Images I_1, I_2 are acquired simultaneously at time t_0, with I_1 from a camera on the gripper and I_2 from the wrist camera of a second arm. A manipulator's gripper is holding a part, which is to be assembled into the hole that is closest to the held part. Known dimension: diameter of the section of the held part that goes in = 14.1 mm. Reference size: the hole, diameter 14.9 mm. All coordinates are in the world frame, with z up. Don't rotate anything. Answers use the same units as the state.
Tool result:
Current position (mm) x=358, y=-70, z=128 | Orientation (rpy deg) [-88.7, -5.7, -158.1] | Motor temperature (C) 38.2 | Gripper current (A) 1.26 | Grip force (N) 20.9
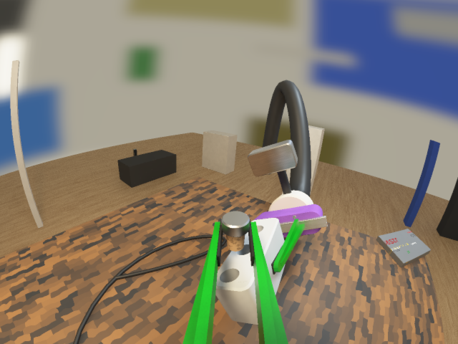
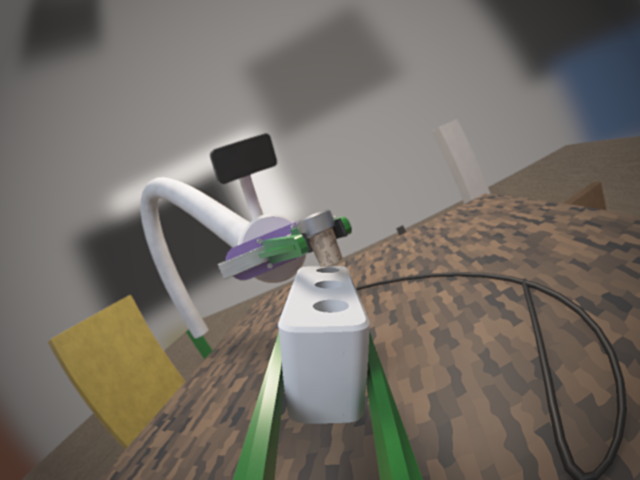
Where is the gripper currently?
x=358, y=-70, z=128
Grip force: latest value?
20.9 N
